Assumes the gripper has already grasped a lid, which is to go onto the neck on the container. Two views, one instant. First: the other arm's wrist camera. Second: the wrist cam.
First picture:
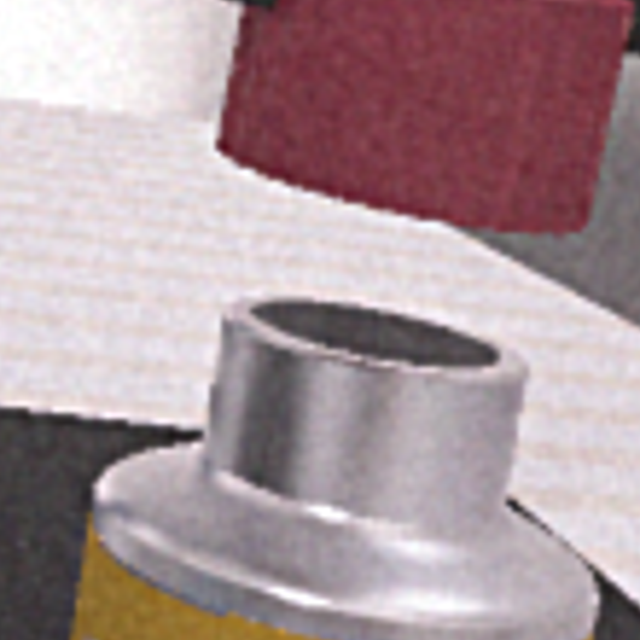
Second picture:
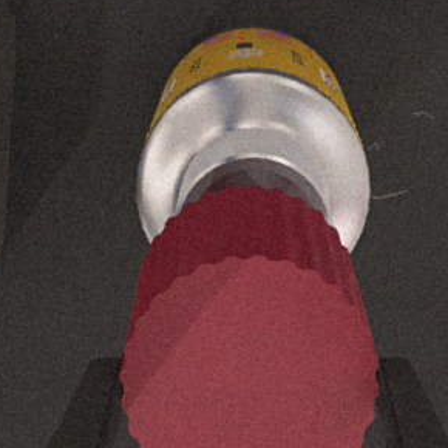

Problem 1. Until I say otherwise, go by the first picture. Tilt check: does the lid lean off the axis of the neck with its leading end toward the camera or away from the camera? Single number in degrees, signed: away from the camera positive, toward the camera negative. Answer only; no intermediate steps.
1

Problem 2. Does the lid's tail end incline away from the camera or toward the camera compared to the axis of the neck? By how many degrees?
Toward, 1°
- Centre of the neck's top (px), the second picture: (253, 235)

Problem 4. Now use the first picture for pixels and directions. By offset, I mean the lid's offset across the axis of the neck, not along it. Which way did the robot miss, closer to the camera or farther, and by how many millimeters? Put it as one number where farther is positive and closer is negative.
-2.6 mm

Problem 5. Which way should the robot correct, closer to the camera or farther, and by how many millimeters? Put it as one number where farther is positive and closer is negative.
+2.6 mm
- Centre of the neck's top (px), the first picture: (374, 333)

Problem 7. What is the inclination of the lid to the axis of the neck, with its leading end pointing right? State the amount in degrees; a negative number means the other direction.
-2
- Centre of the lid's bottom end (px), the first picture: (398, 183)
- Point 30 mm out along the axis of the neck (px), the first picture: (417, 75)
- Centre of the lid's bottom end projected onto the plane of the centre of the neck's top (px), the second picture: (247, 245)
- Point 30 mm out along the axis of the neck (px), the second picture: (254, 316)
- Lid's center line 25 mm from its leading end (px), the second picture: (250, 382)
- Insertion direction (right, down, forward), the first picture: [-0.14, 0.99, 0.07]
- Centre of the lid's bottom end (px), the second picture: (247, 291)
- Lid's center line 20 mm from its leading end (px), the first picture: (433, 10)
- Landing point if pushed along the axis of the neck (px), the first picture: (372, 337)

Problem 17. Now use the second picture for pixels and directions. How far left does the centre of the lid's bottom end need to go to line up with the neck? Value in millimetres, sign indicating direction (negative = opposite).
-1.2
